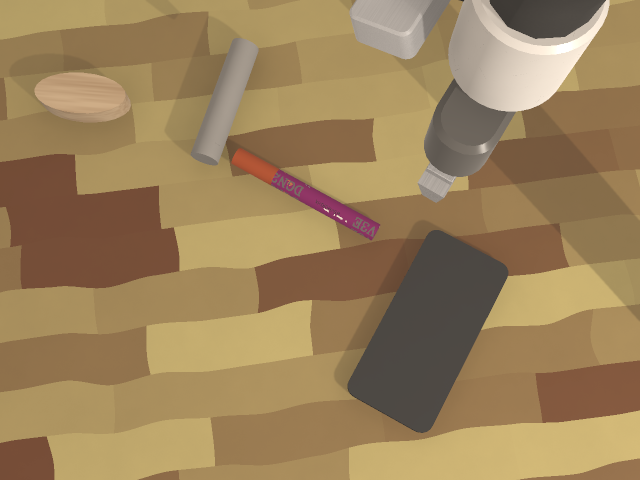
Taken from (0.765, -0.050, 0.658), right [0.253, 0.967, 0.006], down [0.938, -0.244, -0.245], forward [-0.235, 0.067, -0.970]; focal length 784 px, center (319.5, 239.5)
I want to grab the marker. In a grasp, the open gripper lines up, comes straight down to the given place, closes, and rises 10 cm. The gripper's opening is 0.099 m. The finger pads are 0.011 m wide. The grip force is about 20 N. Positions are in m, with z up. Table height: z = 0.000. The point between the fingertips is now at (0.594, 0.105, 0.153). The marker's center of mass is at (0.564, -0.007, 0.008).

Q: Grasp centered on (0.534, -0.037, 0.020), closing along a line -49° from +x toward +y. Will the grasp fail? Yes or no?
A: Yes
